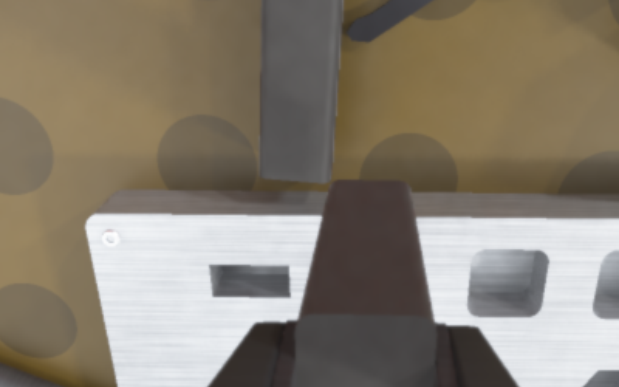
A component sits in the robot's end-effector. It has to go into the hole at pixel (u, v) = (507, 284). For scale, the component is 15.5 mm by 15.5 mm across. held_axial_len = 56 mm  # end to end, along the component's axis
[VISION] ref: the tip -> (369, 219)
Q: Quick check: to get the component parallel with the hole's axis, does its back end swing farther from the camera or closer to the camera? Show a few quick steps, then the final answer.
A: If it were straight, the component would be seen about 22° from end-on
It's seen about 18° from end-on
Its back end leans 22 - 18 = 4° closer to the camera, so its tip points farther from the camera
Final answer: farther
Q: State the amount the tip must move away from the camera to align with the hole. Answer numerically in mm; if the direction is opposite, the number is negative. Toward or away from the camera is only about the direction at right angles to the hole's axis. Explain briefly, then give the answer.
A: Tip at (369, 219), hole at (507, 284)
Gap along the axis ≈ 17.6 mm
Pushed straight in, it lands at (368, 188)
Its miss has a component of 126.3 px closer to the camera
Scale that way ≈ 4.09 px/mm
Offset = 126.3 / 4.09 = 30.9 mm
Final answer: 30.9
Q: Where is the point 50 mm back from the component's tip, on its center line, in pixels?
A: (365, 348)
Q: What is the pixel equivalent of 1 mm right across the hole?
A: 4.4
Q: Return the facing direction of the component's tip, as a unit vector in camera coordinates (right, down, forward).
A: [0.02, -0.41, 0.91]
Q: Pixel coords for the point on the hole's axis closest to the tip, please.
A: (523, 324)
